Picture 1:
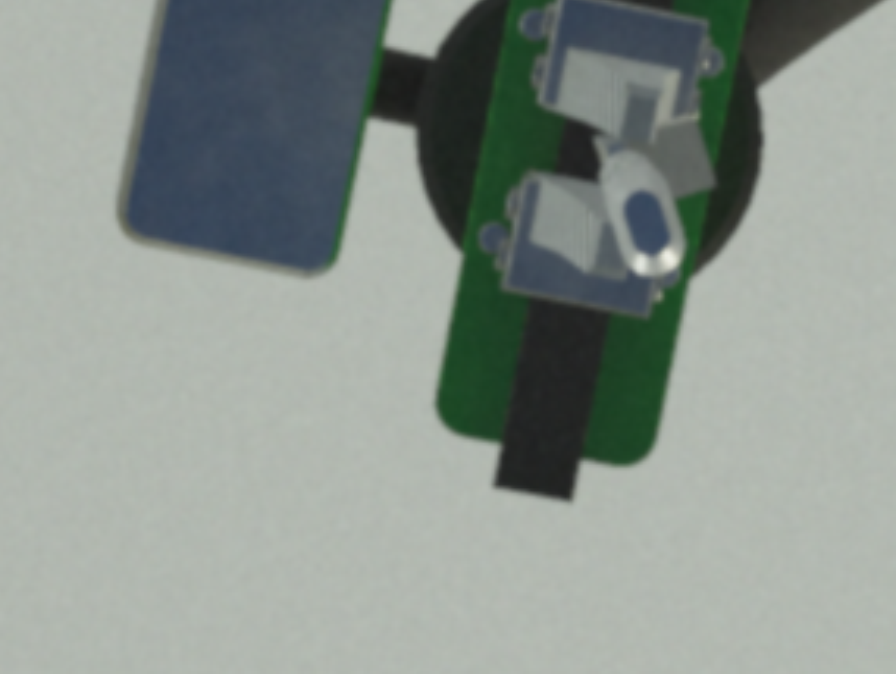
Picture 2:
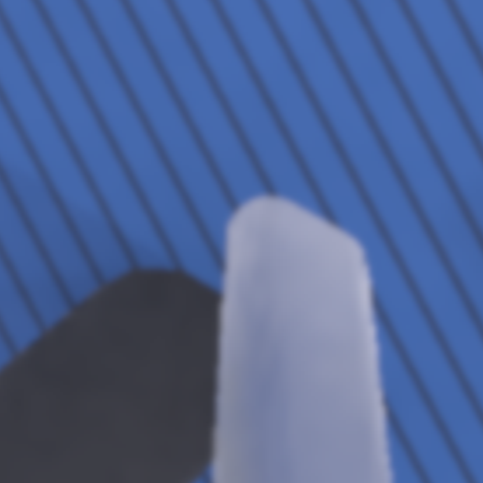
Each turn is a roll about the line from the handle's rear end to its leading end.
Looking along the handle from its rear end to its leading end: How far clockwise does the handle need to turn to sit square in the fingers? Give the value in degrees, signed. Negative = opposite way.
-29
